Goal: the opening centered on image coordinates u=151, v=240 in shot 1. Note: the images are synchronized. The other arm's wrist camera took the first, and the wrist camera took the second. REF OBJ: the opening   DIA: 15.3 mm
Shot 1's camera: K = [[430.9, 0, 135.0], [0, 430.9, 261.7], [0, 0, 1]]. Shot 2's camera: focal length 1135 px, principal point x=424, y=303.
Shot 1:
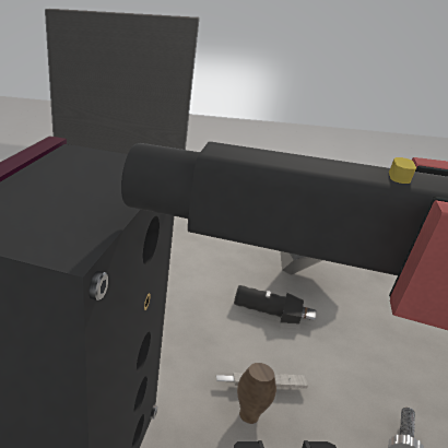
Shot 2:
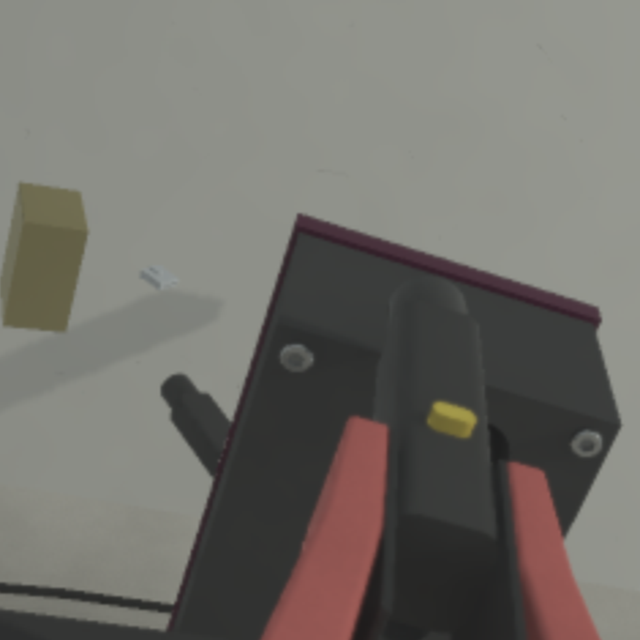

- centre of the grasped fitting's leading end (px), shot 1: x=132, y=175
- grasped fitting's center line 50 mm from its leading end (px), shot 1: x=368, y=217
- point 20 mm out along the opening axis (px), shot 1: x=217, y=255
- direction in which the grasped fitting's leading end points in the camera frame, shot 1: [-0.94, -0.22, 0.27]
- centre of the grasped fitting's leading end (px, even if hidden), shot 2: x=427, y=309
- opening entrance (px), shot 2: x=472, y=452
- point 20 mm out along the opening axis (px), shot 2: x=476, y=514
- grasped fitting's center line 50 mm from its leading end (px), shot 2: x=428, y=465
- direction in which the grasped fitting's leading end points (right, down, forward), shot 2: [0.00, -0.46, 0.89]
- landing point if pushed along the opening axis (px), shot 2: x=427, y=308
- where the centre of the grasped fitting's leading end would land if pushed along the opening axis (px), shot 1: x=132, y=174
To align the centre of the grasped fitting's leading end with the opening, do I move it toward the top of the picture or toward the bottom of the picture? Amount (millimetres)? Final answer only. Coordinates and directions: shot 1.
down, 15.7 mm
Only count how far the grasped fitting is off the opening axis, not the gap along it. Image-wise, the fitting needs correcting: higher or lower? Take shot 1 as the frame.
Lower
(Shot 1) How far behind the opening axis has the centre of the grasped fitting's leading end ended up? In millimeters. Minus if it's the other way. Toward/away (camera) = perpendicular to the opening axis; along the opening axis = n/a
-29.8
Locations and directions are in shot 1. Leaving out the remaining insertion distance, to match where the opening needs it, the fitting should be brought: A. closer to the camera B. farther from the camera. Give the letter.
B
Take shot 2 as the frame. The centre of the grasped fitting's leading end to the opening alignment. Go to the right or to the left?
right
